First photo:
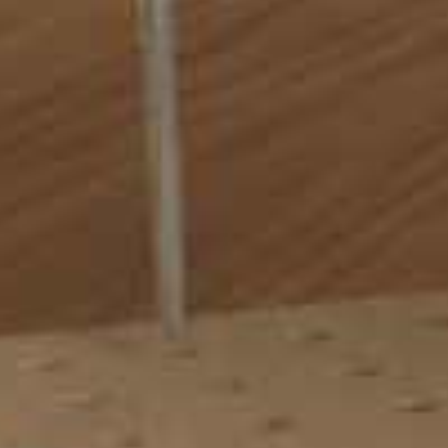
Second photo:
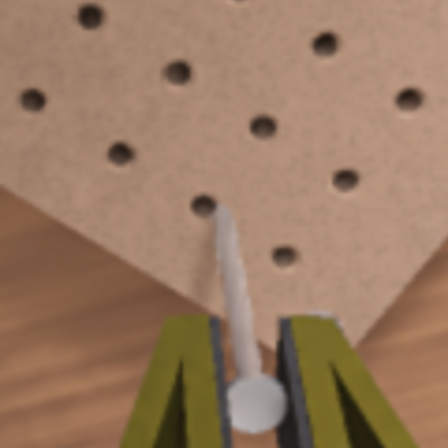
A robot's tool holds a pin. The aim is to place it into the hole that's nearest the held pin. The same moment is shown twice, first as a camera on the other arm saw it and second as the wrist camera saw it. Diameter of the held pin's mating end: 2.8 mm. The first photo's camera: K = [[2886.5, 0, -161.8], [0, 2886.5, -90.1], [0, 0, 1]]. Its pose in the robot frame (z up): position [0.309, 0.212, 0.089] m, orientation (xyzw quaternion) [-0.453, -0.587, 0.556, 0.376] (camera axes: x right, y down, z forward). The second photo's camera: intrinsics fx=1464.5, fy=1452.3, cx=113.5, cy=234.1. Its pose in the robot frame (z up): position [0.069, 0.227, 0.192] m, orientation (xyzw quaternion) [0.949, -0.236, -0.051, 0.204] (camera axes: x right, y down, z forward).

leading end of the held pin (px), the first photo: (173, 344)
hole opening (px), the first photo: (178, 350)
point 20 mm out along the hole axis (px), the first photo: (167, 143)
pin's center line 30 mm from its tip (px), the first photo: (156, 30)
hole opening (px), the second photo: (203, 208)
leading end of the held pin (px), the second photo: (220, 204)
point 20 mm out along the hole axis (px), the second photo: (213, 275)
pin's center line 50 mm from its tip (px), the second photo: (254, 404)
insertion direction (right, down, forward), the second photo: [0.00, -0.41, 0.91]
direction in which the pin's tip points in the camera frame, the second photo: [0.00, -0.41, 0.91]
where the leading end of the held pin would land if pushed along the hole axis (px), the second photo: (219, 200)
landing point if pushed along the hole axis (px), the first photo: (173, 356)
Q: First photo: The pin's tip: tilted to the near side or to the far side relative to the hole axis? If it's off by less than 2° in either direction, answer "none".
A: none
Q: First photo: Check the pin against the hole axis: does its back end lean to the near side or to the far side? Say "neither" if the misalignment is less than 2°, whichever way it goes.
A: neither
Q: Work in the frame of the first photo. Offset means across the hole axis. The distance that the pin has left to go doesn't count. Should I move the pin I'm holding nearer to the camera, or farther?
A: I should move it farther.
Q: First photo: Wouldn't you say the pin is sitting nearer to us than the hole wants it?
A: Yes
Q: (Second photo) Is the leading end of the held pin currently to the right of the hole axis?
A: yes
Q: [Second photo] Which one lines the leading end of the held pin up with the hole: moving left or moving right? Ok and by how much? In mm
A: left, 2.2 mm
